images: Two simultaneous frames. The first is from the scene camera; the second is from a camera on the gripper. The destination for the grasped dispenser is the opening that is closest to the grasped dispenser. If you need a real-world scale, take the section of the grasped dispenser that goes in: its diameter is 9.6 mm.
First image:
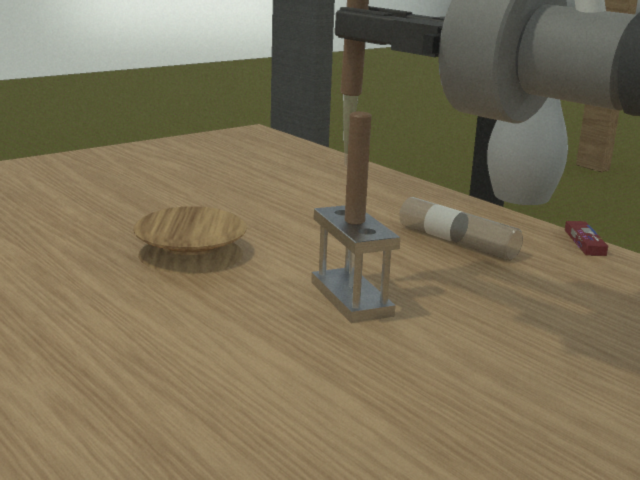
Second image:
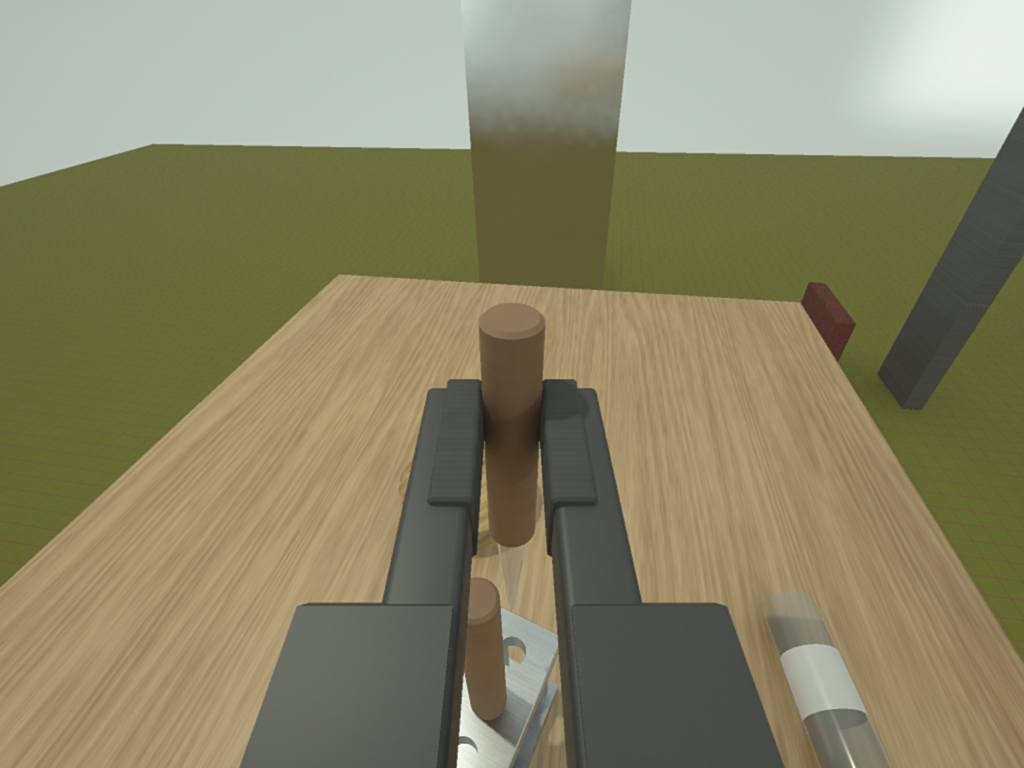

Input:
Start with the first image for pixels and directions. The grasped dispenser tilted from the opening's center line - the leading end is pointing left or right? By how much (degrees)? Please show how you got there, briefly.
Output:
Leading end at x=345, y=165
50 mm back along its center line: x=351, y=86
If it were straight, that would be at x=349, y=86
The difference has a component of 2.1 px right
At about 1.63 px/mm, that's 2.1 / 1.63 = 1.3 mm
Its top leans asin(1.3 / 50) = 1° that way, so its leading end points left
Answer: Left, 1°
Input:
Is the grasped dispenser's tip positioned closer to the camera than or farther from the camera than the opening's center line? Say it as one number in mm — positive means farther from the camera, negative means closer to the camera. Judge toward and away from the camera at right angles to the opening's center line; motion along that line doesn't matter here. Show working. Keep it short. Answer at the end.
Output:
The first image: leading end at x=345, y=165, opening at x=343, y=212
The second image: leading end at x=511, y=608, opening at x=511, y=651
Let g be the gap along the axis, d the offset away from the first image's camera, and s the offset to the right in the first image
s ≈ 0.1 mm
In the first image it looks 30.2 mm out along the axis: 0.95 g + 0.32 d = 30.2
In the second image it looks 0.7 mm across the axis (right is positive): 0.82 d + 0.58 s = 0.7
Solving: g = 31.5 mm, d = 0.8 mm
Answer: +0.8
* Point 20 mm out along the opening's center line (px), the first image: x=344, y=183
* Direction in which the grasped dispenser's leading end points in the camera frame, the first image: [-0.06, 0.93, 0.35]
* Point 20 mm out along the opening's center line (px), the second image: x=510, y=625
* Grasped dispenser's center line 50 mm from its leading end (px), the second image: x=511, y=519
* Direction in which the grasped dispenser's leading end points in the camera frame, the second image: [0.00, 0.78, 0.62]
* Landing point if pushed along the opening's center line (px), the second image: x=513, y=650
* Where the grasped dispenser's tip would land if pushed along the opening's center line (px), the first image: x=343, y=212
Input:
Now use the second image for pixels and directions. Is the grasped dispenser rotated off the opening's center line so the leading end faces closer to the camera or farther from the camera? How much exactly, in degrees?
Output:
Farther, 1°
